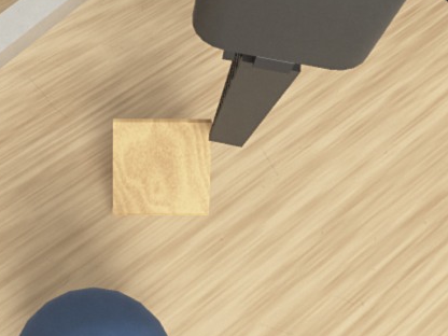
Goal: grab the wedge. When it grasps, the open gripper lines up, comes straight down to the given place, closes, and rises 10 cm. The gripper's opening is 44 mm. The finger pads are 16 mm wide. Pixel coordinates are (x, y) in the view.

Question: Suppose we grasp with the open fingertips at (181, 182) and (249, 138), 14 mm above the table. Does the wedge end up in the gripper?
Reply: No.
